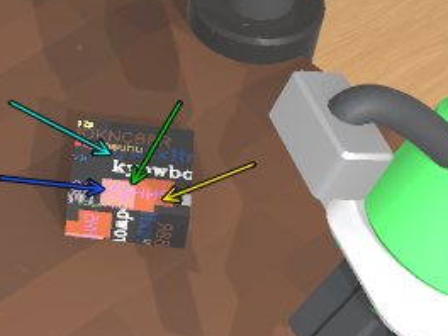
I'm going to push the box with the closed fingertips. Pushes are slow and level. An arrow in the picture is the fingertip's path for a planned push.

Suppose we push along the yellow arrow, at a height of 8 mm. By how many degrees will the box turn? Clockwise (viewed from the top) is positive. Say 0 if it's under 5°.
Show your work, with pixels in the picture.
The push goes from (253, 164) to (164, 199).
In the picture, it goes mostly left.
The center of mass is at (130, 182). Projected to the push's height, it's at (129, 189).
The push's line passes below the center of mass.
Pushing left, below the center of mass, turns it clockwise.
Answer: 13
